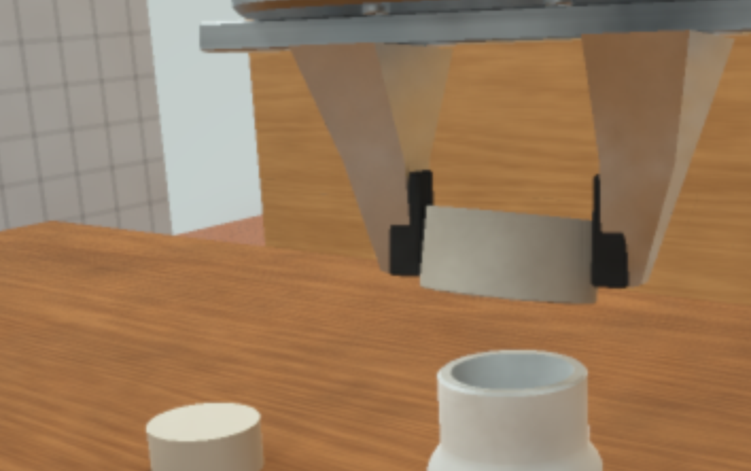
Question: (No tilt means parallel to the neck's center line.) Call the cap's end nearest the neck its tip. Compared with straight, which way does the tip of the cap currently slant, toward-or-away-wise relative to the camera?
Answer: Toward the camera
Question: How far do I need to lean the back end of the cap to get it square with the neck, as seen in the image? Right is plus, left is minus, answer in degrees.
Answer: -7.5°
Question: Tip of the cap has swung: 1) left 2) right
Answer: 1
